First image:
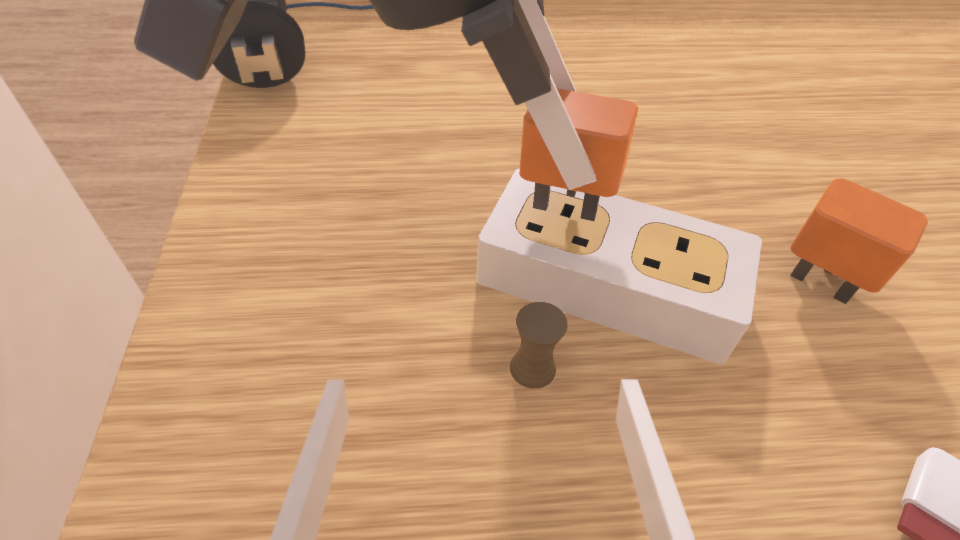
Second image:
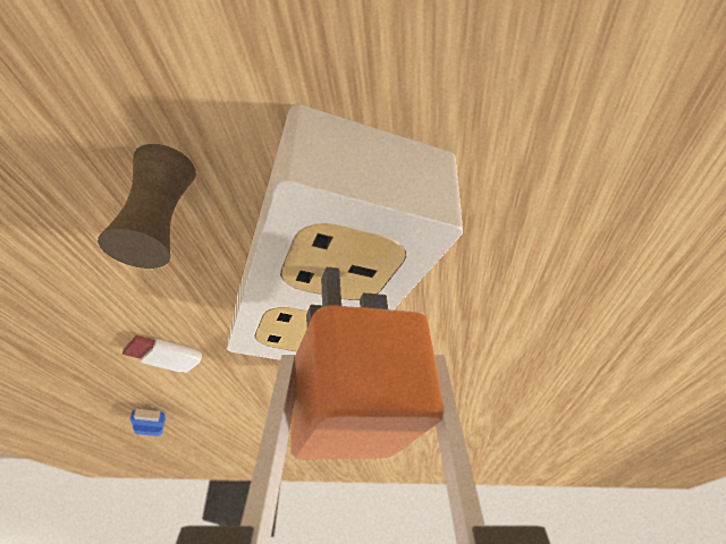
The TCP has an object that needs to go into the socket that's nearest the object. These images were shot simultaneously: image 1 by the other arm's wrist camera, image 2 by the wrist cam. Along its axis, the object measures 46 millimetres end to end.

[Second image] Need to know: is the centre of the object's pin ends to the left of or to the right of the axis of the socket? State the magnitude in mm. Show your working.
Tip at [350, 293], socket at [340, 266]
Gap along the axis ≈ 9.4 mm
Pushed straight in, it lands at [351, 269]
Its miss has a component of 11.2 px to the right
Scale that way ≈ 3.03 px/mm
Offset = 11.2 / 3.03 = 3.7 mm
=> Right, 3.7 mm

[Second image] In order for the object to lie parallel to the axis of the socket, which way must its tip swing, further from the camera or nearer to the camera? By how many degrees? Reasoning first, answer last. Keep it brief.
If it were straight, the object would be seen about 60° from end-on
It's seen about 59° from end-on
Its rear end leans 60 - 59 = 1° nearer to the camera, so its tip points further from the camera
=> Nearer, 1°

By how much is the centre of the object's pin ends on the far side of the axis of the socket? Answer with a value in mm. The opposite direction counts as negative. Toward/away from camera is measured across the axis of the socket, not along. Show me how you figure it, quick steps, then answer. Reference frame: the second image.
The second image: tip at [350, 293], socket at [340, 266]
The first image: tip at [568, 201], socket at [563, 220]
Let g be the gap along the axis, d the offset away from the second image's camera, and s the offset to the right in the second image
s ≈ 3.7 mm
In the second image it looks 8.5 mm out along the axis: 0.84 g + 0.55 d - 0.01 s = 8.5
In the first image it looks 0.8 mm across the axis (right is positive): 0.99 d - 0.13 s = 0.8
Solving: g = 9.3 mm, d = 1.3 mm
=> 1.3

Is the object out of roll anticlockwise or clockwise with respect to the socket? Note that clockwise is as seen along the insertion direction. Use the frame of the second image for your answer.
Anticlockwise
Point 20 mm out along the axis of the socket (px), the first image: [569, 189]
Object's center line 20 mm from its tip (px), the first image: [574, 164]
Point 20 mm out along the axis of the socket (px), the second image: [337, 321]
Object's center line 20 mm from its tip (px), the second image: [355, 351]
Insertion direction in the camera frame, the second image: [0.03, -0.84, 0.54]
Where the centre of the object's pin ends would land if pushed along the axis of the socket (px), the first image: [565, 215]
